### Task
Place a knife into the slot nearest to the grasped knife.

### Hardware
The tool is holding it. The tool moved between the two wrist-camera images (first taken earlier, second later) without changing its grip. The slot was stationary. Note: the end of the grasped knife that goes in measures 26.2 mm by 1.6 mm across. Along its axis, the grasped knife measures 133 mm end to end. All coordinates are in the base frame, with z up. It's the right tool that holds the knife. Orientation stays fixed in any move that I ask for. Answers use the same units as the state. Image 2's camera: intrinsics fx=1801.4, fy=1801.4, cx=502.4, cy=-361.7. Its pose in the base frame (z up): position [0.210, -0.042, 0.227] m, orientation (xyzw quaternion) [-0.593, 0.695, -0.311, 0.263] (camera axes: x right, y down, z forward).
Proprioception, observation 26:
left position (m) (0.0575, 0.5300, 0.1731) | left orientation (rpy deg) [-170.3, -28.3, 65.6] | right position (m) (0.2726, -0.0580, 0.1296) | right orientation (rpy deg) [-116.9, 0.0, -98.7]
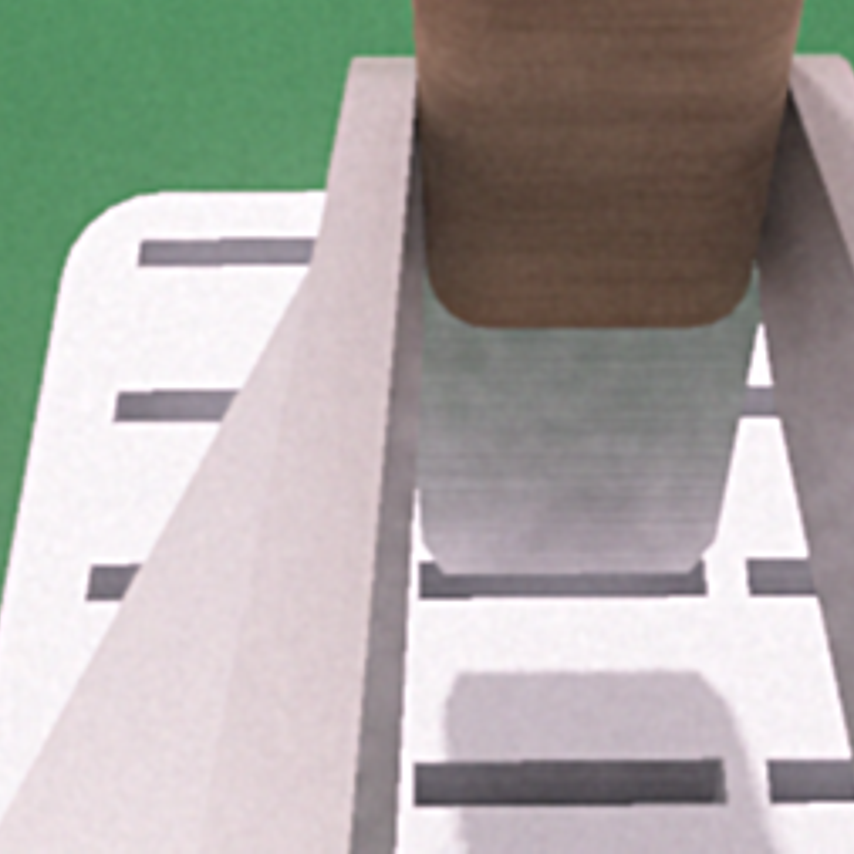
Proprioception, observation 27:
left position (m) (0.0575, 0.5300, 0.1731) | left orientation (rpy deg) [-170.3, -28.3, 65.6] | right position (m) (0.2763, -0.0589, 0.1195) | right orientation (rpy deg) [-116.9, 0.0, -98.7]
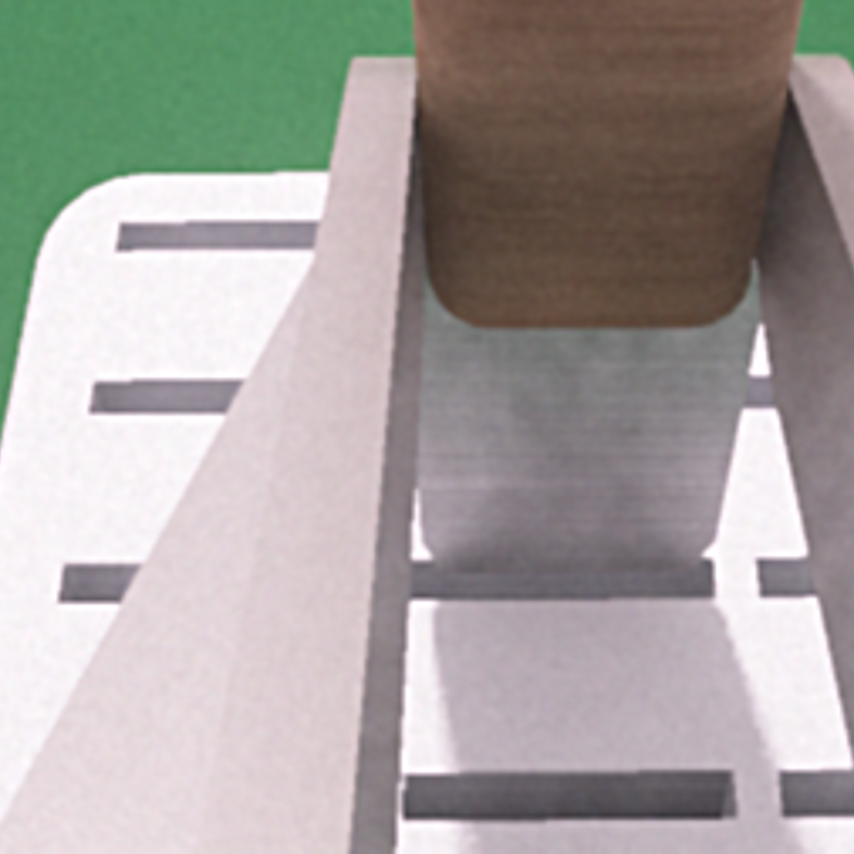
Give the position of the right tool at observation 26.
(0.2726, -0.0580, 0.1296)
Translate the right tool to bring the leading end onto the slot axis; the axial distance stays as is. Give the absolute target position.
(0.2760, -0.0585, 0.1195)
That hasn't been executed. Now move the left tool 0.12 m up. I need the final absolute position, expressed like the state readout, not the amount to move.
(0.0575, 0.5300, 0.2931)
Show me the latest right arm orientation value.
[-116.9, 0.0, -98.7]
